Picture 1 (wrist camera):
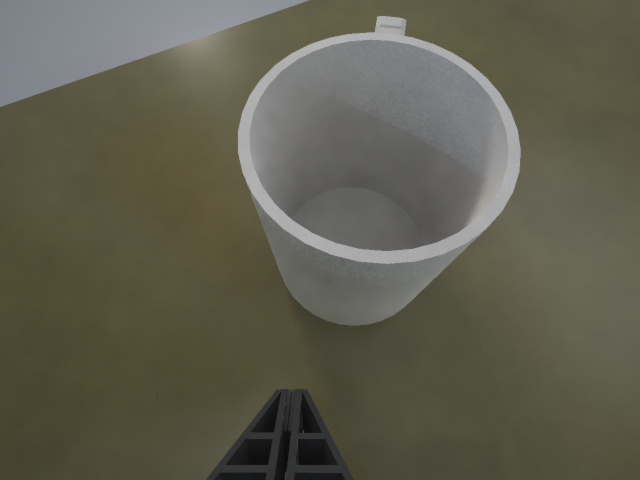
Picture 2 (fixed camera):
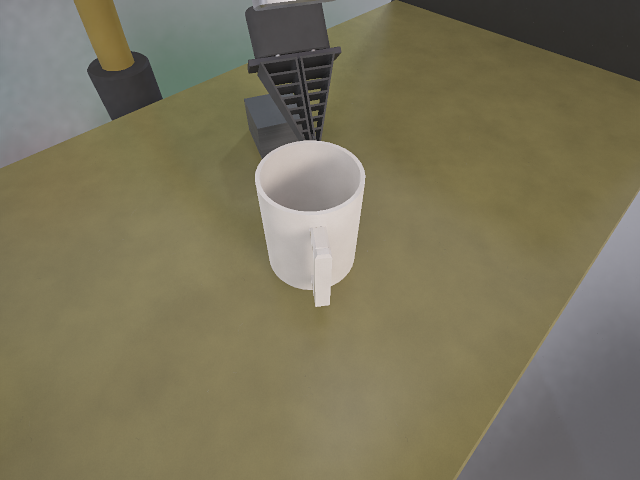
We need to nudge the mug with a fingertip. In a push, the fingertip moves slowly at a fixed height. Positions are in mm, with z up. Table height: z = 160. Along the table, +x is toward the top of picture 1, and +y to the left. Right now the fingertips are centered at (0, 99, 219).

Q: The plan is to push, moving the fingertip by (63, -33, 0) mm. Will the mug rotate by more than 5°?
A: Yes

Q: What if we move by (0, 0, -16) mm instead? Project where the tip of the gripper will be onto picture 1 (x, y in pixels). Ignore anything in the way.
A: (296, 406)

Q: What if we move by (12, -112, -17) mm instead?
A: (586, 372)

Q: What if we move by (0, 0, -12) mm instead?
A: (295, 406)

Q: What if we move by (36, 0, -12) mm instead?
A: (297, 308)

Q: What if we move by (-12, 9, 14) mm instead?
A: (257, 458)

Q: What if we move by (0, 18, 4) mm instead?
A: (236, 409)

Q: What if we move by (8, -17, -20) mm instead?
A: (341, 384)
